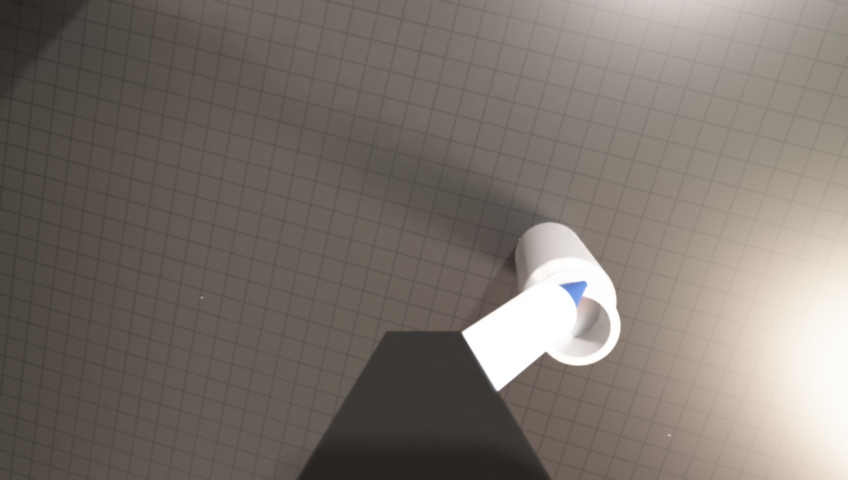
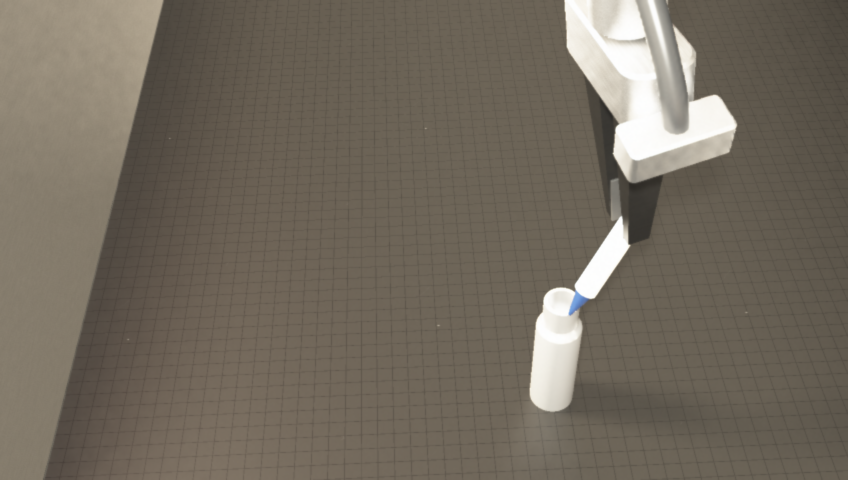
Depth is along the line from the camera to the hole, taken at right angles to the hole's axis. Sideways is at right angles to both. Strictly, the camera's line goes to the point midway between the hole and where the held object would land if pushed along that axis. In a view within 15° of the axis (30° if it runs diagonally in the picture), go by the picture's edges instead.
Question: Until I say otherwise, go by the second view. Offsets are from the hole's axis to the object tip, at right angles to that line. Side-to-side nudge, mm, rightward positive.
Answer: -5.6 mm
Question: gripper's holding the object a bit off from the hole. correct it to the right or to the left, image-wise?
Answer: to the left
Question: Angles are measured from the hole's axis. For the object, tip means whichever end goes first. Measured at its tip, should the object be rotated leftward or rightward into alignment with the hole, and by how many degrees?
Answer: Rightward, 24°
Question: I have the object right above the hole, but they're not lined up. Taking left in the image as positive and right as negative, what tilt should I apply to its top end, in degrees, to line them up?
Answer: 24°
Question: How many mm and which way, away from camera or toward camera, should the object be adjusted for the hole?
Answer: 12.7 mm away from the camera.
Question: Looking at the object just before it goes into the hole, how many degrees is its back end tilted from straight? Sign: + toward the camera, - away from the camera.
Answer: -24°
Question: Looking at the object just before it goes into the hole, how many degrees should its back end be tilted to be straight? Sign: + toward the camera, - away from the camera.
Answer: +24°
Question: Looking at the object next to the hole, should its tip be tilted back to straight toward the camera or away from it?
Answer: Its tip should be tilted back away from the camera.
